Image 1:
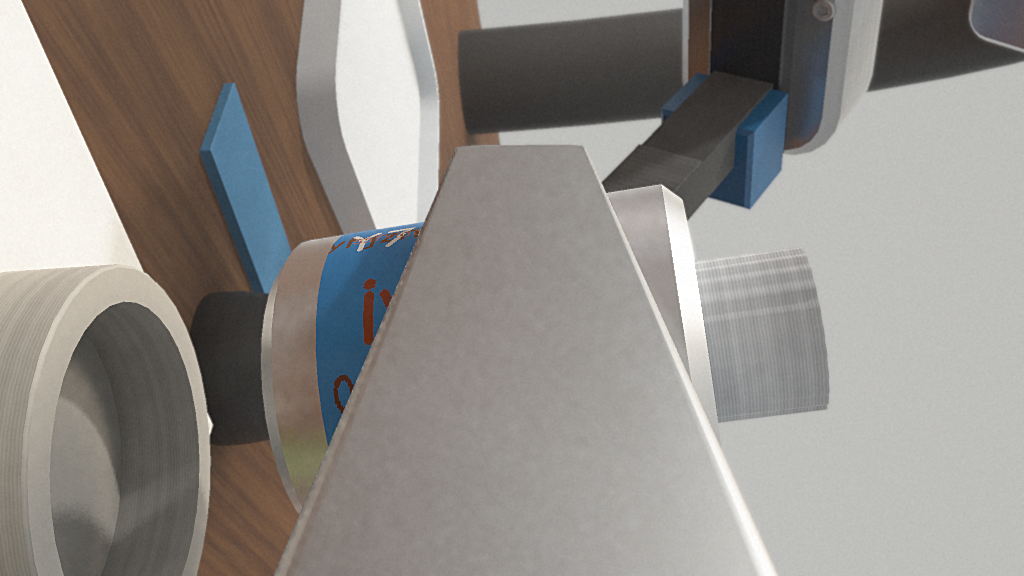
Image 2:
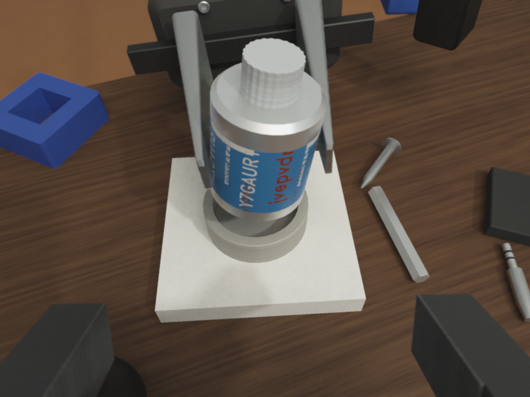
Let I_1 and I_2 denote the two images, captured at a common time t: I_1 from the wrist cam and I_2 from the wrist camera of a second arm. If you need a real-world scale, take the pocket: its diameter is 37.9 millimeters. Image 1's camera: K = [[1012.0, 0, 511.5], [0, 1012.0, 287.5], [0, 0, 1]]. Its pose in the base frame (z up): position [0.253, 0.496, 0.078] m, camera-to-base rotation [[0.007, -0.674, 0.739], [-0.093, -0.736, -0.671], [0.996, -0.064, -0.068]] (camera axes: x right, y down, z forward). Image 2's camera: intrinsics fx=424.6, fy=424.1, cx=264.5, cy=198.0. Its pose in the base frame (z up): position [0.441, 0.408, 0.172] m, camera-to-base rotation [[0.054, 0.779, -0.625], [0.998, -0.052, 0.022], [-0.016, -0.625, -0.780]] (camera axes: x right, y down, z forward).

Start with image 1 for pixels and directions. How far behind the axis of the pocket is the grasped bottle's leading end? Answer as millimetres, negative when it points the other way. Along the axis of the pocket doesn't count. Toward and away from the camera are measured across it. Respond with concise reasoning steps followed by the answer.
Image 1: leading end at [318, 394], pocket at [136, 466]
Image 2: leading end at [256, 186], pocket at [255, 201]
Let g be the gap along the axis, d the offset away from image 1's camera, and s the offset downward in image 1
s ≈ -7.1 mm
In image 1 it looks 20.3 mm out along the axis: 0.91 g + 0.41 d + 0.01 s = 20.3
In image 2 it looks 5.6 mm out along the axis: 0.62 g - 0.51 d + 0.6 s = 5.6
Solving: g = 20.1 mm, d = 5.1 mm
So: 5.1
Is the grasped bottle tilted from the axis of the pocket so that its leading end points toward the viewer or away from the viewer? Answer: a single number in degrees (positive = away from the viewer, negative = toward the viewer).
6
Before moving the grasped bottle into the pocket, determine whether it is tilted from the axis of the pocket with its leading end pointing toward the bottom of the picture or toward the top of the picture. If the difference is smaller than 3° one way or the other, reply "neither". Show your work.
Leading end at [318, 394]
50 mm back along its center line: [742, 337]
If it were straight, that would be at [742, 369]
The difference has a component of 30.8 px toward the top of the picture
At about 8.8 px/mm, that's 30.8 / 8.8 = 3.5 mm
Its tail end leans asin(3.5 / 50) = 4° that way, so its leading end points toward the bottom of the picture
So: down
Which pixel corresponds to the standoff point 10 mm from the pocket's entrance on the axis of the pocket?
[221, 461]
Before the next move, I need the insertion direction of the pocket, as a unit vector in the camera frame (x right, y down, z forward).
[-1.00, 0.06, 0.07]
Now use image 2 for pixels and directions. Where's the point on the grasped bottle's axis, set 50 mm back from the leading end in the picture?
[271, 77]
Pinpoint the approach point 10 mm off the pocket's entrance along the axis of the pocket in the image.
[254, 186]
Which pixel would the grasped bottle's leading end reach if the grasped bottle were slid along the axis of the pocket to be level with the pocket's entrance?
[258, 217]
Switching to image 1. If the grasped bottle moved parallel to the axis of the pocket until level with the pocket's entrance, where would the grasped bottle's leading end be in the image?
[154, 403]
